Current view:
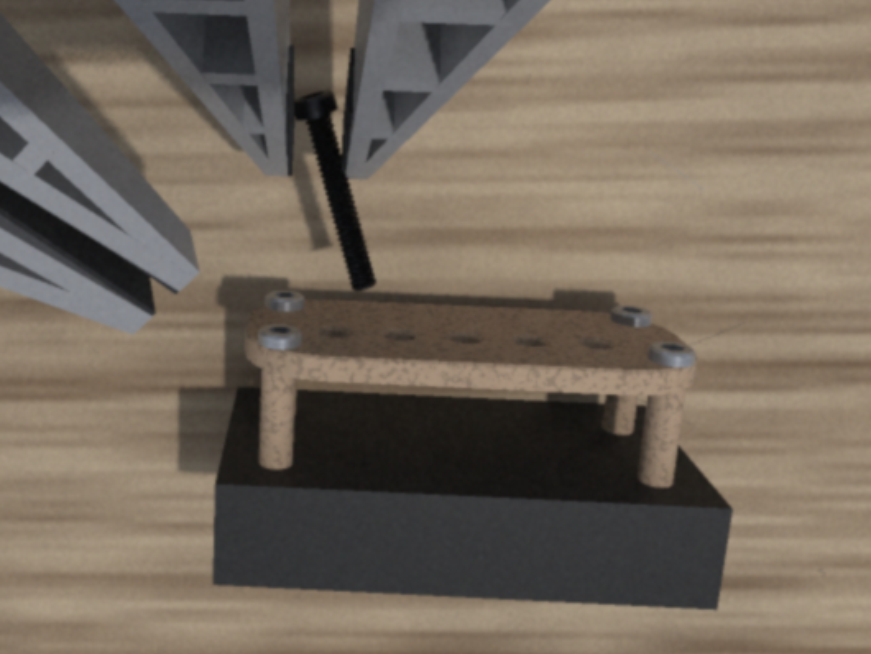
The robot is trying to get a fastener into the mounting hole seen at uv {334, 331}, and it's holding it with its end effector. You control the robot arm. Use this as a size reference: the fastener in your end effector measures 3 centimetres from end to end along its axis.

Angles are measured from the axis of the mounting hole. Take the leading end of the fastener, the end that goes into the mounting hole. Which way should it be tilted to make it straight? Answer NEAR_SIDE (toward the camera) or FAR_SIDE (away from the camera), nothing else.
NEAR_SIDE
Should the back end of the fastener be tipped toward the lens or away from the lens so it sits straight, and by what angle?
Away from the lens, 6°
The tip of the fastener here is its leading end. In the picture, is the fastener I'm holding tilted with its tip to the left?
No
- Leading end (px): (364, 285)
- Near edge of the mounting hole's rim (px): (333, 336)
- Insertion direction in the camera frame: [-0.04, 0.97, 0.24]
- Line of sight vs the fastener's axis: 70°
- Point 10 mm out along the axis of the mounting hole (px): (337, 267)
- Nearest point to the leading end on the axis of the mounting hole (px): (336, 284)
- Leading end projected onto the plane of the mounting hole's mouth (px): (361, 332)
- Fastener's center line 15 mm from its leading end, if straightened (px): (369, 187)
